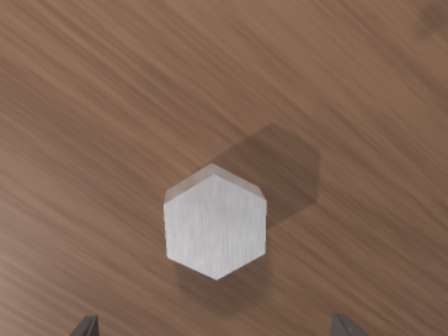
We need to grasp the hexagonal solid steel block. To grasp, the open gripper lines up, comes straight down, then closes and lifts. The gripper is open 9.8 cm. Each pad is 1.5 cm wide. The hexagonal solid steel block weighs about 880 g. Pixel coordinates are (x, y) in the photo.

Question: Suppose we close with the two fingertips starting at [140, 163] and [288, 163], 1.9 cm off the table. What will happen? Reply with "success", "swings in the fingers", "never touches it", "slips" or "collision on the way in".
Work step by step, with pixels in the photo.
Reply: Way in: clear.
The fingers overlap it by 0.9 cm from their tips.
They meet a corner or a slope.
That's too steep for friction to hold.
Answer: slips
